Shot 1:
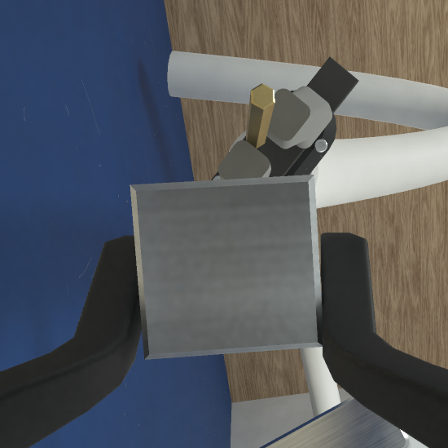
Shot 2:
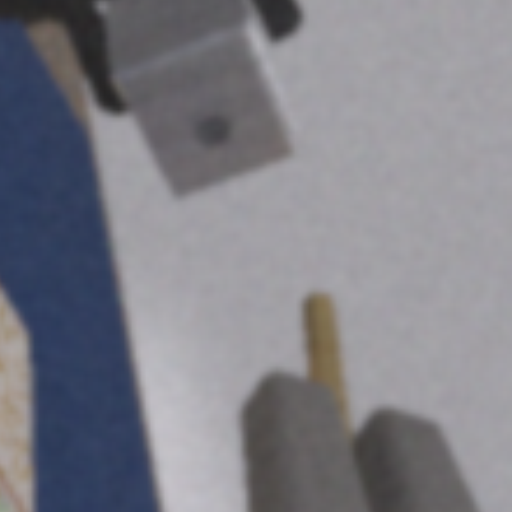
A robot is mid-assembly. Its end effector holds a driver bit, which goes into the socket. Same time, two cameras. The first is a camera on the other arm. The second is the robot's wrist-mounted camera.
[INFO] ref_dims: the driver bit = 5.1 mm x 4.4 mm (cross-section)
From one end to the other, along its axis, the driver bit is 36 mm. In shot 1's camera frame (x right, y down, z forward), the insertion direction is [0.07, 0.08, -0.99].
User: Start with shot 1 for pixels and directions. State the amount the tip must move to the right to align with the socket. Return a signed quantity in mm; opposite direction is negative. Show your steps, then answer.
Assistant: Tip at x=262, y=95, socket at x=244, y=245
Gap along the axis ≈ 12.0 mm
Pushed straight in, it lands at x=260, y=85
Its miss has a component of 18.1 px to the right
Scale that way ≈ 5.91 px/mm
Offset = 18.1 / 5.91 = 3.1 mm
Answer: -3.1
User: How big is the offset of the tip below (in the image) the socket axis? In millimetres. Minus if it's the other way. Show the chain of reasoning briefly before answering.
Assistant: Tip at x=262, y=95, socket at x=244, y=245
Gap along the axis ≈ 12.0 mm
Pushed straight in, it lands at x=260, y=85
Its miss has a component of 160.3 px toward the top of the picture
Scale that way ≈ 5.92 px/mm
Offset = 160.3 / 5.92 = 27.1 mm
Answer: -27.1
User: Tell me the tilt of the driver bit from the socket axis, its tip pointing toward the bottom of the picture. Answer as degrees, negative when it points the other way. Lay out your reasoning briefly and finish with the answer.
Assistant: Tip at x=262, y=95
30 mm back along its center line: x=256, y=133
If it were straight, that would be at x=266, y=115
The difference has a component of 18.5 px toward the bottom of the picture
At about 4.34 px/mm, that's 18.5 / 4.34 = 4.3 mm
Its rear end leans asin(4.3 / 30) = 8° that way, so its tip points toward the top of the picture
Answer: -8
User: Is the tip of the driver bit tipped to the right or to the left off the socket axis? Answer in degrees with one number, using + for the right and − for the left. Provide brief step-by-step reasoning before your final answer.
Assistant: Tip at x=262, y=95
30 mm back along its center line: x=256, y=133
If it were straight, that would be at x=266, y=115
The difference has a component of 10.4 px to the left
At about 4.3 px/mm, that's 10.4 / 4.3 = 2.4 mm
Its rear end leans asin(2.4 / 30) = 5° that way, so its tip points to the right
Answer: +5
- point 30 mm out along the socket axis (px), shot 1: x=252, y=234
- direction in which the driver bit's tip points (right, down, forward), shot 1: [0.15, -0.06, -0.99]
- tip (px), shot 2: x=318, y=304
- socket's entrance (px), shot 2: x=212, y=131
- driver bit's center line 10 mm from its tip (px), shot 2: x=323, y=347
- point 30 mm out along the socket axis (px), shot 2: x=242, y=263
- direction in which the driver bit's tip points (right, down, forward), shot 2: [0.13, -0.41, 0.90]
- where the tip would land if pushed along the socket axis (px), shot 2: x=302, y=252
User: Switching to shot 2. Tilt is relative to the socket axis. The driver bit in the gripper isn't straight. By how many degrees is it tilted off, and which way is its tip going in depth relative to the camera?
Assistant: 7°, tip away from the camera
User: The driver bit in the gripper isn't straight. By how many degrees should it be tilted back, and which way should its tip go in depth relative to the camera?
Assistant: 7°, tip toward the camera
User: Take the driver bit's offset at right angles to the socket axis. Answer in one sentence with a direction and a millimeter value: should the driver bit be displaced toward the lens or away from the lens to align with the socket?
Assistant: It should be displaced 25.9 mm toward the lens.
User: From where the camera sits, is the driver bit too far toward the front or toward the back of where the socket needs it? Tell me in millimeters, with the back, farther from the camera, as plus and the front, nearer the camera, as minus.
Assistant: +25.9 mm
